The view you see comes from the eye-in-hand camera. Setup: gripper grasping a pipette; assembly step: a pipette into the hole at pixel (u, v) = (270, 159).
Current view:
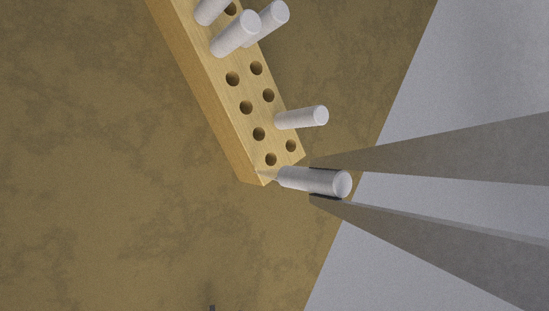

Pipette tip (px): (254, 171)
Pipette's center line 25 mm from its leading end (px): (270, 173)
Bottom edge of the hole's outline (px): (270, 166)
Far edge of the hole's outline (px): (276, 159)
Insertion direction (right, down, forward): [-0.54, -0.02, 0.84]
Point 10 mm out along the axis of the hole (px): (277, 159)
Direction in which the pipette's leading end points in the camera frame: [-0.55, -0.02, 0.84]
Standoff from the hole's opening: 1.6 mm
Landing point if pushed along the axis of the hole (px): (253, 171)

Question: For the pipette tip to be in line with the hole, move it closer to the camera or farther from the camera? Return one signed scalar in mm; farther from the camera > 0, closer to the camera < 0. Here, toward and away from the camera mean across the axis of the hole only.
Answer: 16.4

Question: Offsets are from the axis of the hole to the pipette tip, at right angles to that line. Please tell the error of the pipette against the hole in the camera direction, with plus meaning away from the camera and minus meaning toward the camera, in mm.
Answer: -16.4 mm
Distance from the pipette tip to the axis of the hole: 20.3 mm
